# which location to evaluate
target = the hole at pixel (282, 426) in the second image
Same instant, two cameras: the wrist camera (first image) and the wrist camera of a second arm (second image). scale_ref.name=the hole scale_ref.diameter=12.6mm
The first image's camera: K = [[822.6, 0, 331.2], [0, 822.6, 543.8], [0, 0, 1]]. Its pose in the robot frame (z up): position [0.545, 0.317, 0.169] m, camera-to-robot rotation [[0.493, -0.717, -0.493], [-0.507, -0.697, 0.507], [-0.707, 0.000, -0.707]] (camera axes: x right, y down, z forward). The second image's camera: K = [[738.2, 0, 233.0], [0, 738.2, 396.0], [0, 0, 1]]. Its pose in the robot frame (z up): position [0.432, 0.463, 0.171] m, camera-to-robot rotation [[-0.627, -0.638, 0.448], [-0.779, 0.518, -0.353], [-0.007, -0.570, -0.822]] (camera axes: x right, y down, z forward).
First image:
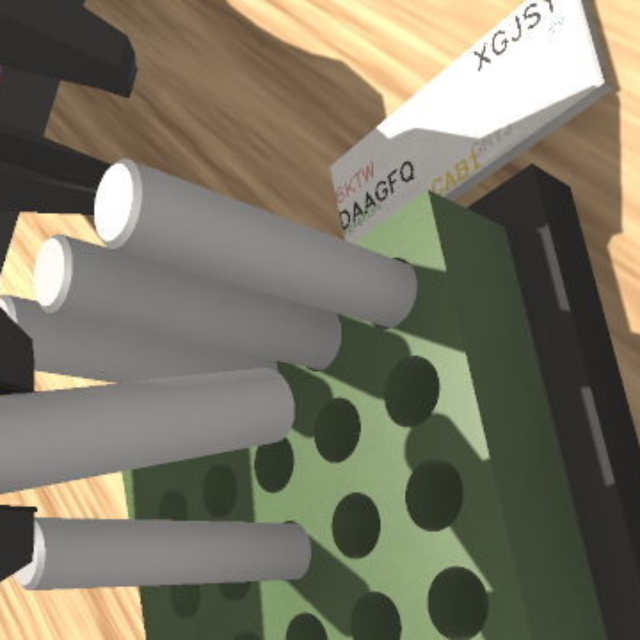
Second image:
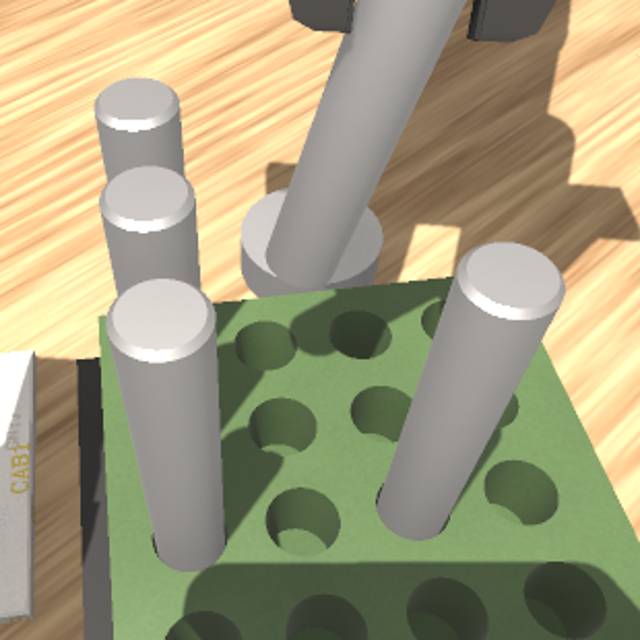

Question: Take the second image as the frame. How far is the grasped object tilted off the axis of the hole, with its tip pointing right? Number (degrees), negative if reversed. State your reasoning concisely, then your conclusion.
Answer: Tip at (298, 264)
30 mm back along its center line: (365, 105)
If it were straight, that would be at (313, 96)
The difference has a component of 52.8 px right
At about 7.84 px/mm, that's 52.8 / 7.84 = 6.7 mm
Its back end leans asin(6.7 / 30) = 13° that way, so its tip points left
Answer: -13
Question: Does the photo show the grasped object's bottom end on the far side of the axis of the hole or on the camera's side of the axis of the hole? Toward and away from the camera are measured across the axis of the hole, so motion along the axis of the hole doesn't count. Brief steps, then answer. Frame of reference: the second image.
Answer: The second image: tip at (298, 264), hole at (282, 426)
The first image: tip at (272, 405), hole at (336, 430)
Let g be the gap along the axis, d the offset away from the second image's camera, and s the offset to the right in the second image
s ≈ 0.2 mm
In the second image it looks 26.2 mm out along the axis: 0.54 g + 0.84 d = 26.2
In the first image it looks 10.4 mm out along the axis: 0.71 g - 0.69 d - 0.14 s = 10.4
Solving: g = 27.7 mm, d = 13.4 mm
Answer: Far side
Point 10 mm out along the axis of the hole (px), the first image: (298, 424)
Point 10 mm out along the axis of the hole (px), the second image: (285, 394)
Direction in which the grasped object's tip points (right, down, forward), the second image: [-0.22, 0.54, 0.82]
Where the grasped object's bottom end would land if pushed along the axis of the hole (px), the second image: (289, 367)
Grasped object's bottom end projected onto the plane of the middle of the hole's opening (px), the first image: (389, 423)
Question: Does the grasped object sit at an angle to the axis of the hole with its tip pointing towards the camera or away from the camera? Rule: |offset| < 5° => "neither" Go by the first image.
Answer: neither
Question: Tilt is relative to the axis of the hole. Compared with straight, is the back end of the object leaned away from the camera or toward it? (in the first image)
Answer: Toward the camera
